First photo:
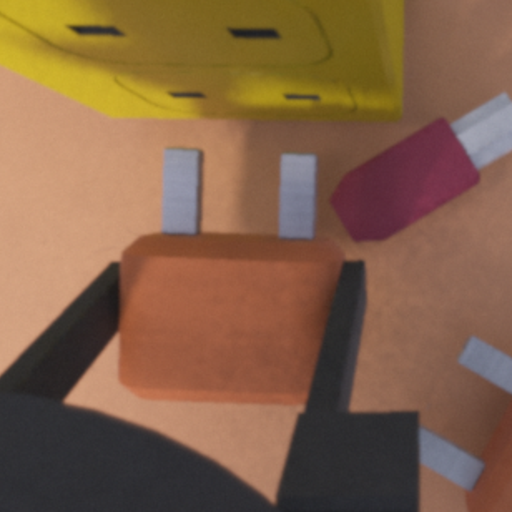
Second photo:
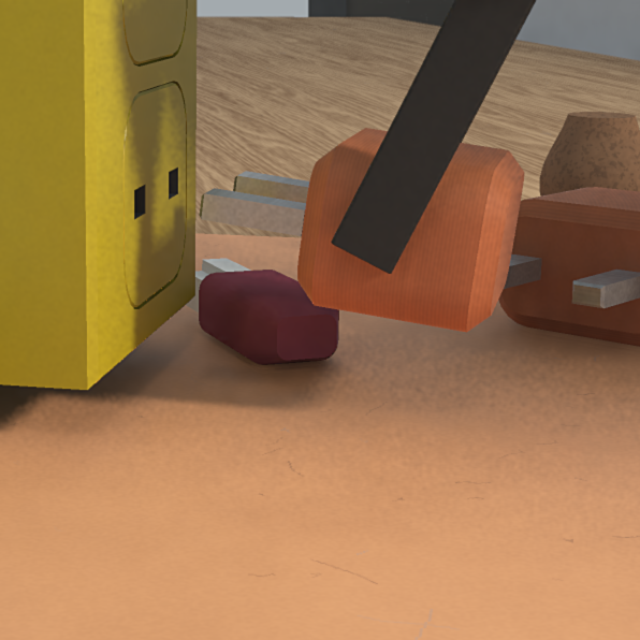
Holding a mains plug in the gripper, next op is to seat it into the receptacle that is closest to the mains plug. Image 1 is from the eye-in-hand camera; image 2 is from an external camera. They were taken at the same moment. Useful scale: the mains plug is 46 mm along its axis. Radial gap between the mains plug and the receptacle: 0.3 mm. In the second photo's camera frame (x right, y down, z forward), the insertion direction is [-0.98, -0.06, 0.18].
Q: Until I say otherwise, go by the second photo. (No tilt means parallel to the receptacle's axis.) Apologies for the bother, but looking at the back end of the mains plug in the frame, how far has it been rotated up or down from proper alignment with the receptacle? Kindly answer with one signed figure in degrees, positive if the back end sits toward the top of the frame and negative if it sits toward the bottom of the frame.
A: -7°
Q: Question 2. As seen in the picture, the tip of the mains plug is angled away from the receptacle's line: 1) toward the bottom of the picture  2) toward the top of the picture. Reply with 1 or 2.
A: 2
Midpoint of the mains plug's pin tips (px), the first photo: (242, 150)
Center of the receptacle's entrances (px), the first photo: (244, 96)
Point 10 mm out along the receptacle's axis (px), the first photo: (242, 147)
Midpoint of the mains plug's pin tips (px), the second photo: (221, 193)
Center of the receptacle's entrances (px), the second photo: (157, 192)
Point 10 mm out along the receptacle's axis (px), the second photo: (218, 194)
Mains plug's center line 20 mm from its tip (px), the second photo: (344, 214)
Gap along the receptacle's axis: 11 mm
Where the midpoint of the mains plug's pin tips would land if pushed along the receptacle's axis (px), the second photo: (157, 190)
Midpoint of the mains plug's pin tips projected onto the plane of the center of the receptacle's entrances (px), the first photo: (244, 96)
